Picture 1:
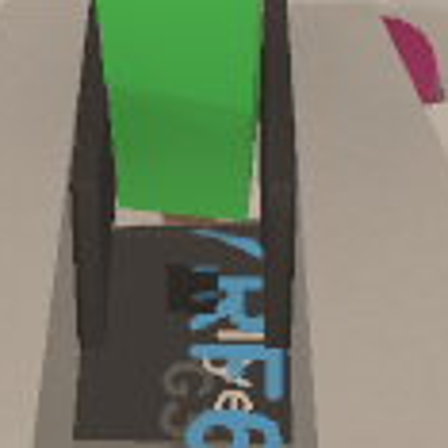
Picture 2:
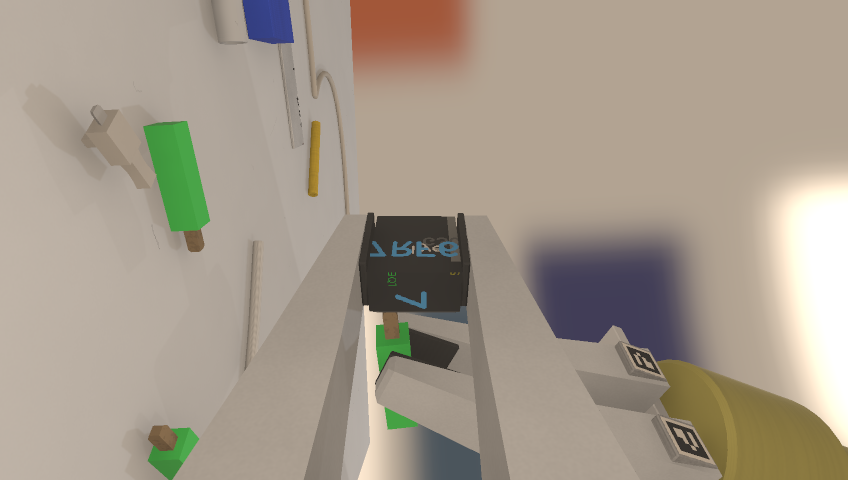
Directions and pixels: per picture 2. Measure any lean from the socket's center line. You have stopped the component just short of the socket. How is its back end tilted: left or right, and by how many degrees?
Right, 3.6°
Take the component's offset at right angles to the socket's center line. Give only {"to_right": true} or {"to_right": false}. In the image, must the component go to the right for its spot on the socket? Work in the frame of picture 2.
{"to_right": true}
